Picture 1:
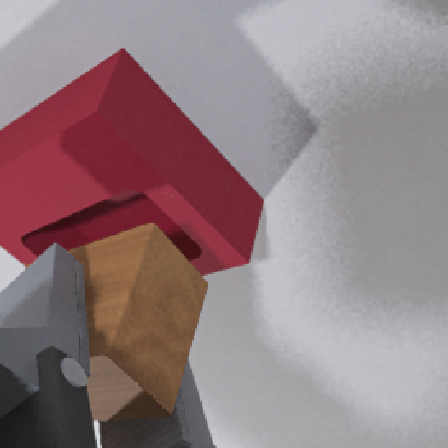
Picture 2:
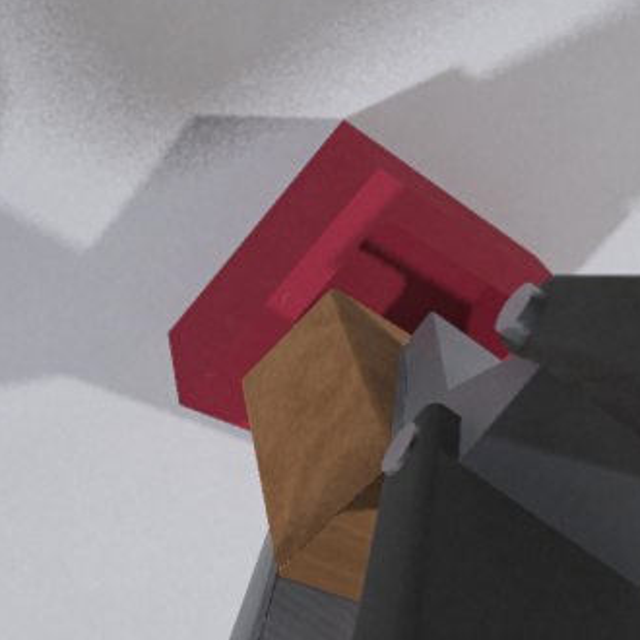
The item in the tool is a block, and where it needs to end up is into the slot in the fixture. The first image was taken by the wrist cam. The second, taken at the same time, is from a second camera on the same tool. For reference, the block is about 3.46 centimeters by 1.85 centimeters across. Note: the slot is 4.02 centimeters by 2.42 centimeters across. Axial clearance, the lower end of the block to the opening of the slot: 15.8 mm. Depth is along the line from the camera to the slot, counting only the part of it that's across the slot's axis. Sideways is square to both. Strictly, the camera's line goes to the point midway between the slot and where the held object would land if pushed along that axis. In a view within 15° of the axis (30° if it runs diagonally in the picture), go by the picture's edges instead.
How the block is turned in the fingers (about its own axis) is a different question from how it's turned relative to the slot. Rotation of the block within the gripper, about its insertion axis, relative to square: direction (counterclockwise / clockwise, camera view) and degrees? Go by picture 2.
clockwise, 6°
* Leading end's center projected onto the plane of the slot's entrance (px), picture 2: (344, 318)
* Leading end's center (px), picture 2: (375, 385)
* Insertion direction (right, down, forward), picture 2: [-0.34, -0.46, 0.82]
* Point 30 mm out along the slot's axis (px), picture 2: (502, 458)
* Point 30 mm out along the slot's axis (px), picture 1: (65, 356)
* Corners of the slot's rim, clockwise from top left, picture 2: (383, 216), (541, 317), (453, 413), (284, 332)
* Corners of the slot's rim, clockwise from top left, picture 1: (15, 238), (136, 185), (209, 255), (81, 292)
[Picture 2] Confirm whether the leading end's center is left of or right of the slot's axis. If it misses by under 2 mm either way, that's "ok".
Left
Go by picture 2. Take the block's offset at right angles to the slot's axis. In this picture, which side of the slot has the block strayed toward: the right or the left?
It has strayed toward the left.
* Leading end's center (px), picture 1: (111, 274)
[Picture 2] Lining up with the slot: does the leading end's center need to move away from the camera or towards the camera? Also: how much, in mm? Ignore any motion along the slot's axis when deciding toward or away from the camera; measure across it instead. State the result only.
Away, 9.4 mm
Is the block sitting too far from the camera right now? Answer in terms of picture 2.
No
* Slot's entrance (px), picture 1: (105, 246)
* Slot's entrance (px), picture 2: (422, 324)
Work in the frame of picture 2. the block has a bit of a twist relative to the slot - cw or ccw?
cw
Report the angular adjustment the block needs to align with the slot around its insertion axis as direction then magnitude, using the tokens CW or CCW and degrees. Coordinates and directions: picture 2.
CCW 3
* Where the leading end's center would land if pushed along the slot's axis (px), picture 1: (131, 215)
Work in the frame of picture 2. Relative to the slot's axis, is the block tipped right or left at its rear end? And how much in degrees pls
Left, 3°
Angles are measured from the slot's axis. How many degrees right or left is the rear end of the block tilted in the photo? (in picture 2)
3° left.
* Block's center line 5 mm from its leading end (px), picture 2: (385, 410)
